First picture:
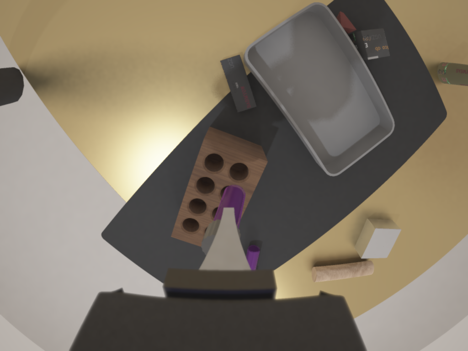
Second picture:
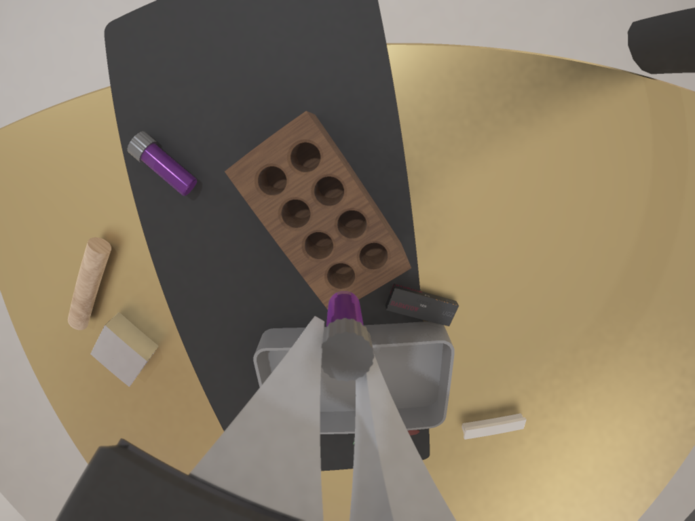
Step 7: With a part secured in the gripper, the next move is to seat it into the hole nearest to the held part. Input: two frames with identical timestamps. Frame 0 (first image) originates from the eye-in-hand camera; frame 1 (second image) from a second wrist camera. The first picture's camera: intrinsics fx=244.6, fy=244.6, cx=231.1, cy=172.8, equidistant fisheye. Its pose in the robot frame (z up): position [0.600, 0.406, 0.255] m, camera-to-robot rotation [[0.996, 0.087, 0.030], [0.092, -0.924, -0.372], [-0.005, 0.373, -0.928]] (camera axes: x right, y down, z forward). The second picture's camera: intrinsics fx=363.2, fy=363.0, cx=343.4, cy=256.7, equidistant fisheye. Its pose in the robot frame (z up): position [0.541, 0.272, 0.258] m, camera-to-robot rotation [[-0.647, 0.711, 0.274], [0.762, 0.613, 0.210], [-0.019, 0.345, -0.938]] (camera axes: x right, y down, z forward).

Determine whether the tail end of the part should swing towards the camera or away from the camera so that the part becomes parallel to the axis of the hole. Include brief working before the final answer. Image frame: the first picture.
Tip at [234, 193]
10 mm back along its center line: [232, 200]
If it were straight, that would be at [235, 200]
The difference has a component of 0.8 px away from the camera
At about 1.26 px/mm, that's 0.8 / 1.26 = 0.6 mm
Its tail end leans asin(0.6 / 10) = 3° that way, so its tip points towards the camera
Final answer: towards

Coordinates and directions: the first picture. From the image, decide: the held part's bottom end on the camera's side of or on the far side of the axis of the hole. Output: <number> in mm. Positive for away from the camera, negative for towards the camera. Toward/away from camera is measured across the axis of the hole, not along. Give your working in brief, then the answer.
The first picture: tip at [234, 193], hole at [239, 172]
The second picture: tip at [344, 305], hole at [341, 277]
Let g be the gap along the axis, d the offset away from the first picture's camera, and s the offset to the right in the first picture
s ≈ -4.1 mm
In the first picture it looks 15.4 mm out along the axis: 0.37 g + 0.93 d + 0.02 s = 15.4
In the second picture it looks 14.1 mm out along the axis: 0.4 g - 0.44 d + 0.8 s = 14.1
Solving: g = 43.0 mm, d = -0.4 mm
Final answer: -0.4

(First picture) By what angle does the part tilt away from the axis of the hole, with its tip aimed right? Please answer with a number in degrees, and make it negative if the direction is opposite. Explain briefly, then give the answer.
Tip at [234, 193]
10 mm back along its center line: [232, 200]
If it were straight, that would be at [235, 200]
The difference has a component of 2.2 px left
At about 1.43 px/mm, that's 2.2 / 1.43 = 1.5 mm
Its tail end leans asin(1.5 / 10) = 9° that way, so its tip points right
Final answer: 9

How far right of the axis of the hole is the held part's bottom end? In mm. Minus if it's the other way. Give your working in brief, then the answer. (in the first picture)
Tip at [234, 193], hole at [239, 172]
Gap along the axis ≈ 43.3 mm
Pushed straight in, it lands at [234, 172]
Its miss has a component of 4.6 px left
Scale that way ≈ 1.11 px/mm
Offset = 4.6 / 1.11 = 4.1 mm
Final answer: -4.1
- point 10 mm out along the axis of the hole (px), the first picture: [239, 176]
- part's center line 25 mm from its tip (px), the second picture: [344, 323]
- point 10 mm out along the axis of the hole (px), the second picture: [340, 283]
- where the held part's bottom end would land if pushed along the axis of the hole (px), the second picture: [345, 272]
